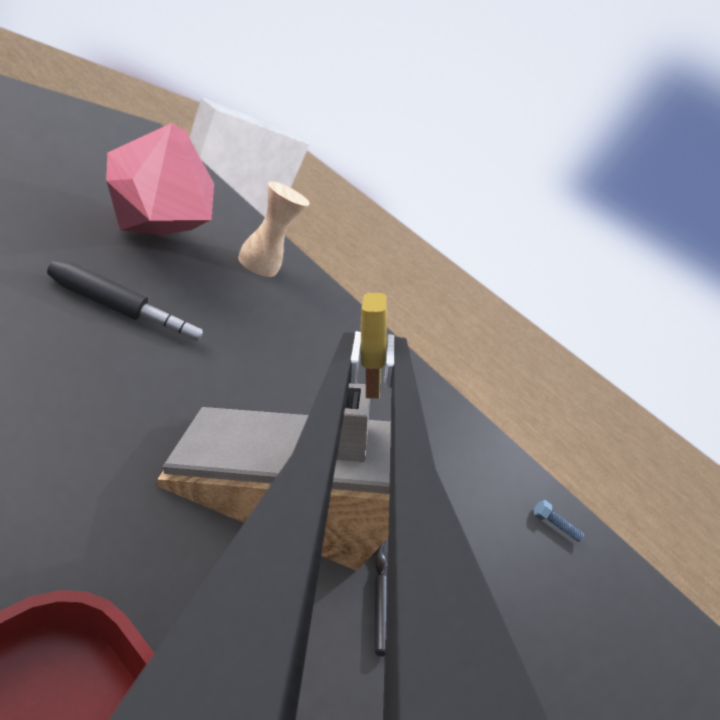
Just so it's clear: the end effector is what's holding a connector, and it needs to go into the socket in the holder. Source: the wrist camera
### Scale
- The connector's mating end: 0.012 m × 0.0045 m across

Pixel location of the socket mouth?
[352, 397]

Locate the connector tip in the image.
[373, 388]

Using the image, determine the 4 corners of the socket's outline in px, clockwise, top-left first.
[347, 387], [361, 388], [358, 409], [343, 408]

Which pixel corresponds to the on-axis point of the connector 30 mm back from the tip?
[374, 303]

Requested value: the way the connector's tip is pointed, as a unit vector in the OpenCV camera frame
[0.02, 0.87, 0.49]

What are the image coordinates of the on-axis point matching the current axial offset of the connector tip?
[353, 382]

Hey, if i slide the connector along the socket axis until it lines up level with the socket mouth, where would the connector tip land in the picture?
[372, 404]

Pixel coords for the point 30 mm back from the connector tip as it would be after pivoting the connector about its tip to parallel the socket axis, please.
[378, 303]

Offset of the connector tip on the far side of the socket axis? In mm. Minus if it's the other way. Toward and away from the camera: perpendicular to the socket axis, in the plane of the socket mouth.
-3.0

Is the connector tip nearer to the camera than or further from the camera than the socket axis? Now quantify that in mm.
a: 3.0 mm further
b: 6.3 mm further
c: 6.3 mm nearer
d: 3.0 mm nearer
d

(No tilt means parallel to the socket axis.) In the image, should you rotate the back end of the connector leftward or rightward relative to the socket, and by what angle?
Rightward, 2°

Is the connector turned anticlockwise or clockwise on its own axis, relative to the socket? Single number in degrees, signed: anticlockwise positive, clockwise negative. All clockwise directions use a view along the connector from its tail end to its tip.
0
